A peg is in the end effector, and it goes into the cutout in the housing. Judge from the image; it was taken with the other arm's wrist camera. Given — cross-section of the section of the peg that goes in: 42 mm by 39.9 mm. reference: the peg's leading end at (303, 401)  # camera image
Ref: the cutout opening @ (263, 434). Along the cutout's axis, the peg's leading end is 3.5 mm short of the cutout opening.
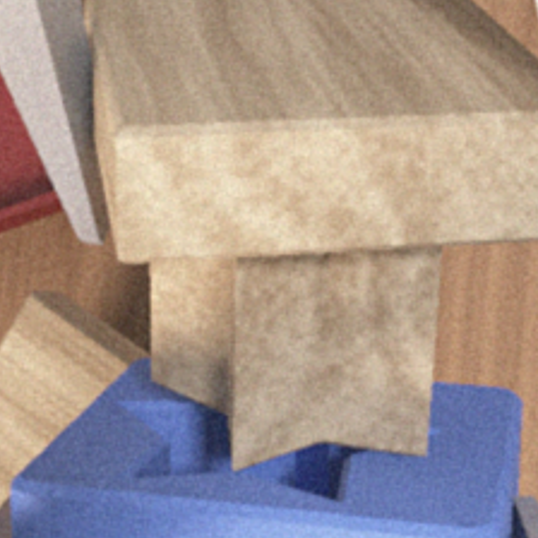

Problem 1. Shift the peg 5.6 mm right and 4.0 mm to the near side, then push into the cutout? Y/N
No. That move goes the wrong way. Tilt the peg's tail end 11 degrees to the far side, pivoting on its leading end. Turn it 23 degrees clockwise, as seen from its tail end. Move the peg 5.6 mm left and 4.0 mm to the near side. Then guide it straight in.
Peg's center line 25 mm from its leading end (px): (309, 241)
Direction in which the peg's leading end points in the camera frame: [-0.02, 0.93, 0.38]
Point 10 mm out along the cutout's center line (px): (264, 366)
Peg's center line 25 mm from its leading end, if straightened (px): (307, 230)
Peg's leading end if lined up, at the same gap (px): (263, 410)
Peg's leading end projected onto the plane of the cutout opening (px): (303, 425)
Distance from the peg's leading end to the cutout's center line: 6.9 mm
